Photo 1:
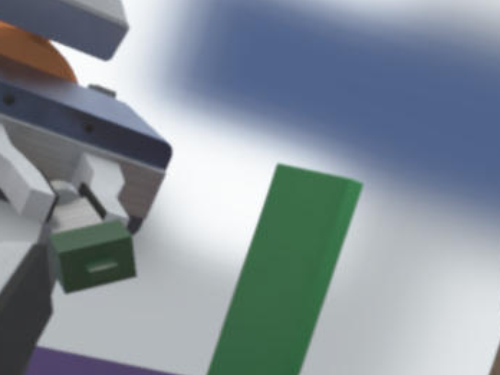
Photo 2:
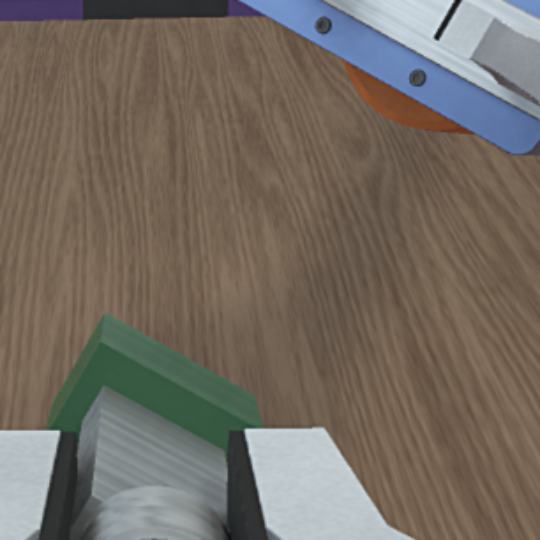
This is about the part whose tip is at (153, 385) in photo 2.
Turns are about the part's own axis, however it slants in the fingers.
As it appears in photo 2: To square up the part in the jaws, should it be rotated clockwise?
no
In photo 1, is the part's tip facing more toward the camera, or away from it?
toward
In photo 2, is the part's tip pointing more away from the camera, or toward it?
away
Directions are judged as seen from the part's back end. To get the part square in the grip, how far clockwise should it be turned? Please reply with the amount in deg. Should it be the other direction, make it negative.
-30
